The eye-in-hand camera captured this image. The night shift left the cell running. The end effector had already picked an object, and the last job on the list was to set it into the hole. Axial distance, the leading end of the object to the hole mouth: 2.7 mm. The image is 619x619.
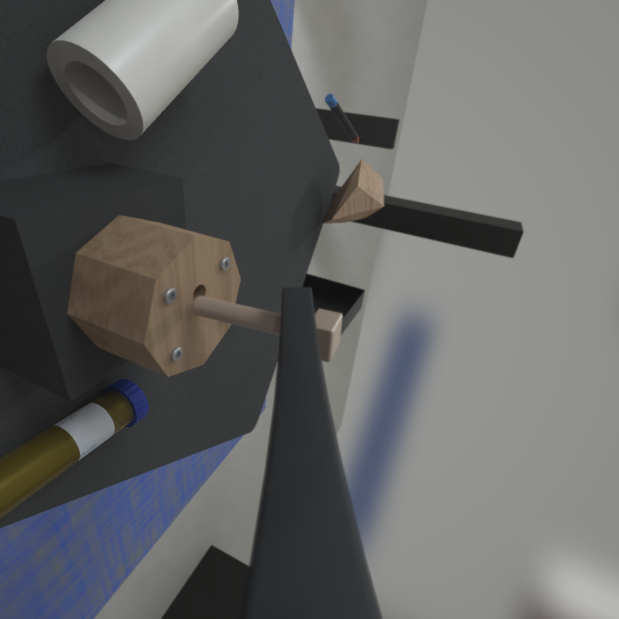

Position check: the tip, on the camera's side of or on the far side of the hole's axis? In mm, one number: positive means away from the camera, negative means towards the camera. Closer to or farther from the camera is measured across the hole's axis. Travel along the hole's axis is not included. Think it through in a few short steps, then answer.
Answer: Tip at (195, 305), hole at (199, 294)
Gap along the axis ≈ 2.7 mm
Pushed straight in, it lands at (189, 302)
Its miss has a component of 6.9 px towards the camera
Scale that way ≈ 1.76 px/mm
Offset = 6.9 / 1.76 = 3.9 mm
Final answer: -3.9
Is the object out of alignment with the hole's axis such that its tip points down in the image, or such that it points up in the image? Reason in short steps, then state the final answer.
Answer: Tip at (195, 305)
30 mm back along its center line: (280, 324)
If it were straight, that would be at (277, 332)
The difference has a component of 8.8 px up in the image
At about 3.31 px/mm, that's 8.8 / 3.31 = 2.7 mm
Its rear end leans asin(2.7 / 30) = 5° that way, so its tip points down in the image
Final answer: down
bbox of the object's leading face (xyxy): [191, 298, 199, 311]
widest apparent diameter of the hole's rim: 20 px
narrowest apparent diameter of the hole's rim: 12 px
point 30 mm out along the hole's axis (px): (277, 320)
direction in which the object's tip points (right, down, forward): [-0.94, -0.20, 0.26]
